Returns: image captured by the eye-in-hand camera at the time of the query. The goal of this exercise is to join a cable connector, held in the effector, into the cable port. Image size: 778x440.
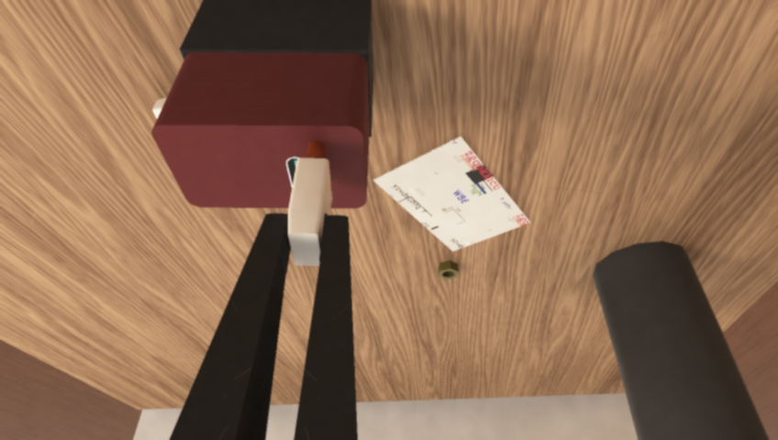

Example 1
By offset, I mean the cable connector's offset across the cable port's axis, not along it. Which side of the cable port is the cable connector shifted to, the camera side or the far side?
The camera side, 9.4 mm.

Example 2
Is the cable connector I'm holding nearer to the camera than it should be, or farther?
It's nearer than it should be.

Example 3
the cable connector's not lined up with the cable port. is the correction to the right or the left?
to the left
